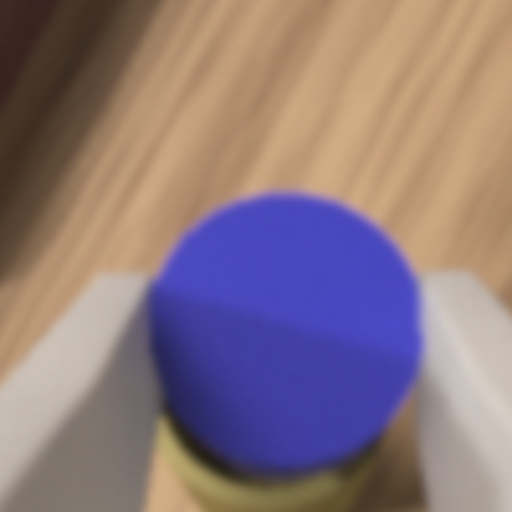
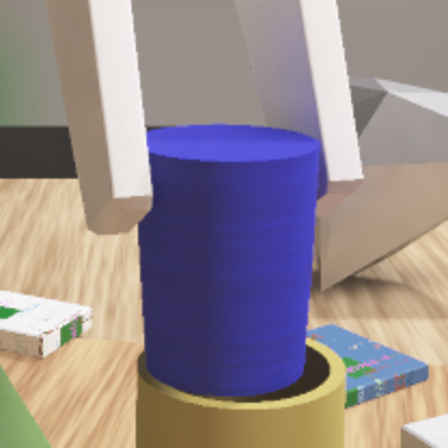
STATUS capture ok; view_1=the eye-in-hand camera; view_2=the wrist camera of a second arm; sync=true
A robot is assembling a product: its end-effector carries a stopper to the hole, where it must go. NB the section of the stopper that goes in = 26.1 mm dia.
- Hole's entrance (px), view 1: [267, 378]
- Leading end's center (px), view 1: [287, 381]
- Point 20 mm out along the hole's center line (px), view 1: [265, 346]
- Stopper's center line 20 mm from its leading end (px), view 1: [287, 351]
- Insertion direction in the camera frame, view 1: [-0.01, 0.22, 0.98]
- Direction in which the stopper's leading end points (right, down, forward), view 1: [-0.01, 0.21, 0.98]
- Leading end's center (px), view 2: [224, 363]
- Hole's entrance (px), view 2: [240, 364]
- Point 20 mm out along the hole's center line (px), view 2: [241, 232]
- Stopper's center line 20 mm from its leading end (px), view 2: [225, 231]
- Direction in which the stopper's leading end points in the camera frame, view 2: [-0.01, 1.00, 0.03]
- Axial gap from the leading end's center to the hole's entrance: 0.2 mm
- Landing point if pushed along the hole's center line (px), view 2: [224, 364]
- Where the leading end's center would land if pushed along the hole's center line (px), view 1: [287, 382]

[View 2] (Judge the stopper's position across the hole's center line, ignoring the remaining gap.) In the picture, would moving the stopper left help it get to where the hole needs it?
No

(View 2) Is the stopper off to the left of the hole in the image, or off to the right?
It's off to the left.

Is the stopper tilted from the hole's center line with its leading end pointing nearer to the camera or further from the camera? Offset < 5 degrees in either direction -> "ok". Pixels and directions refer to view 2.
ok
